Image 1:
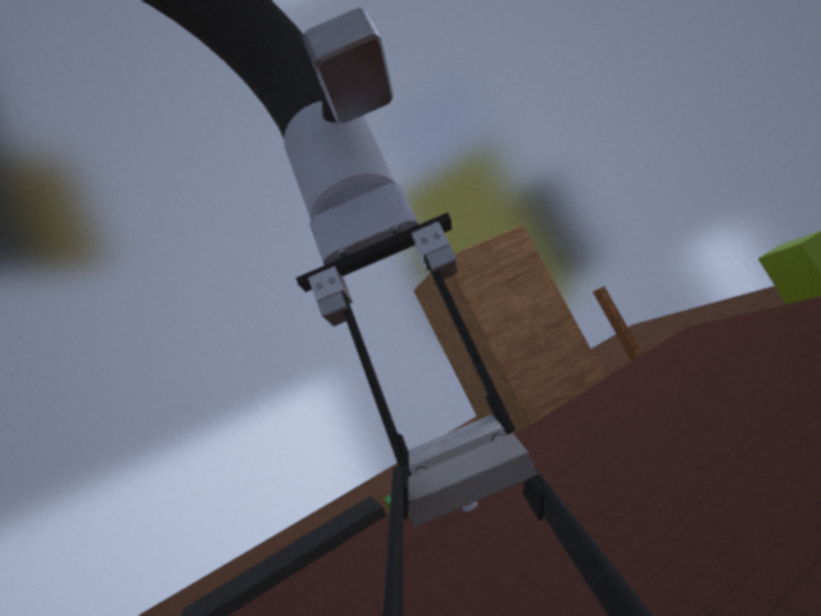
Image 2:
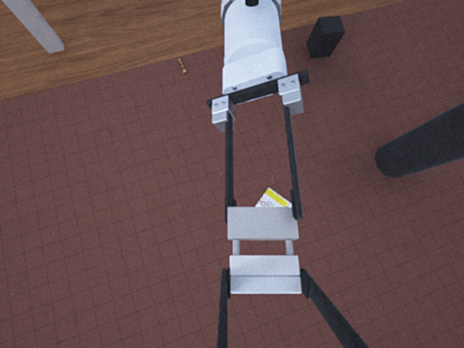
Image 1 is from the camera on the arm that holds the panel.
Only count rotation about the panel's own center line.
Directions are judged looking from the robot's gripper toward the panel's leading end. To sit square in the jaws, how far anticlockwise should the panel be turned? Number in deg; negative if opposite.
-24
